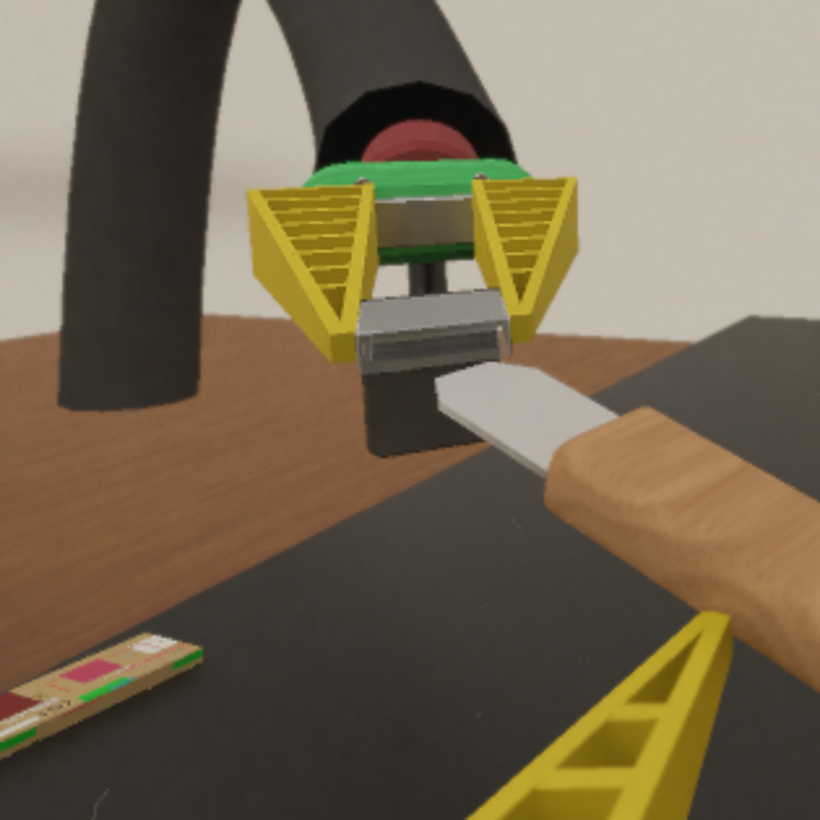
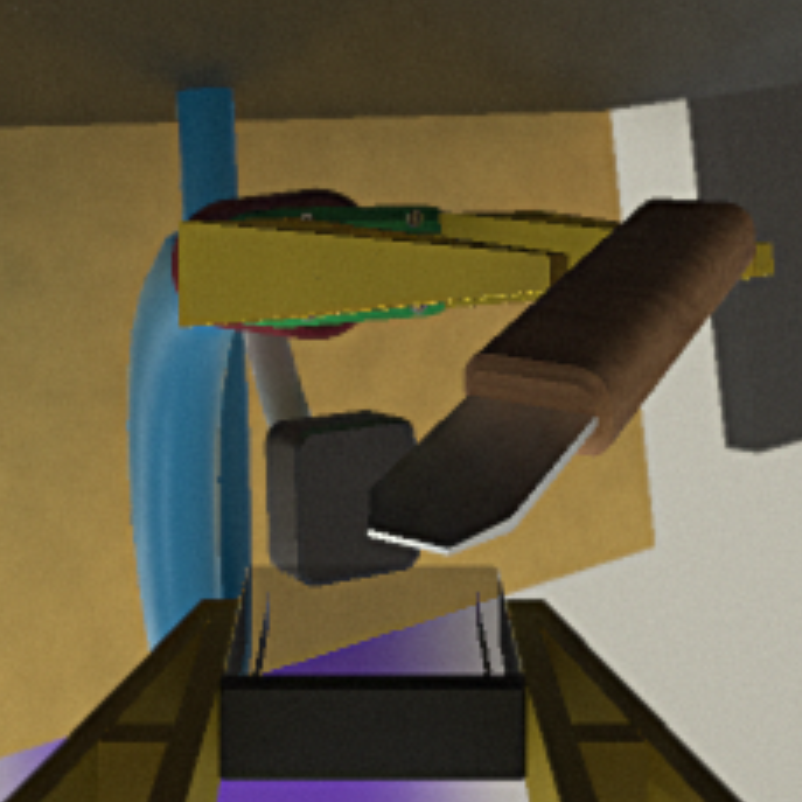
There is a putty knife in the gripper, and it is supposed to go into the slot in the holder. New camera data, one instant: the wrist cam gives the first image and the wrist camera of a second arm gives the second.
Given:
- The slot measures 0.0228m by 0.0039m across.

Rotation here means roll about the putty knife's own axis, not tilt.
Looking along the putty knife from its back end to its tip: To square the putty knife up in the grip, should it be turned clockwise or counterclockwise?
Counterclockwise
